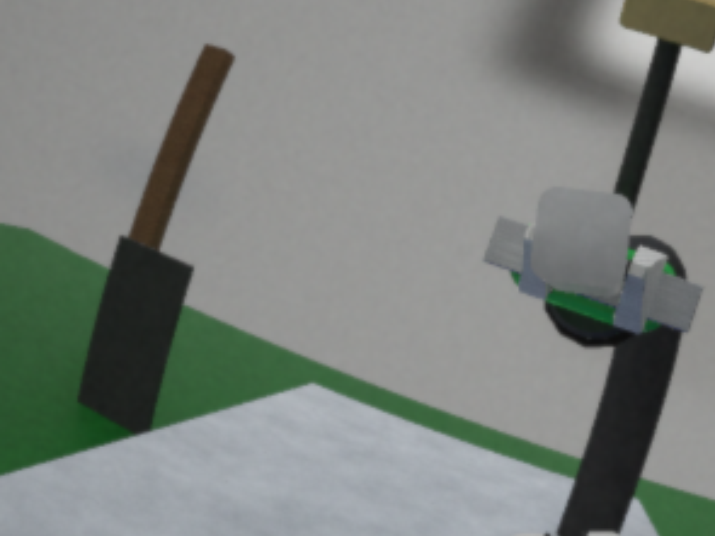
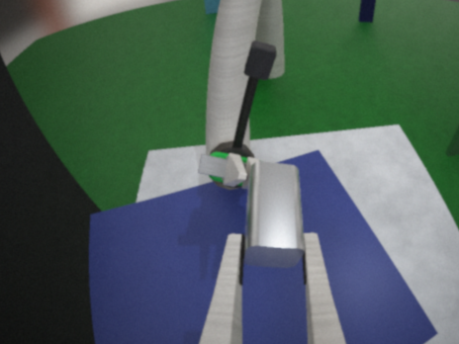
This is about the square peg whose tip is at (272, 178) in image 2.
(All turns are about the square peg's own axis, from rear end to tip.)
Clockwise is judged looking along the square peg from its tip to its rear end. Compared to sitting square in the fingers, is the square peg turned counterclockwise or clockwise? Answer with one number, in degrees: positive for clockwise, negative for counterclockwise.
-12
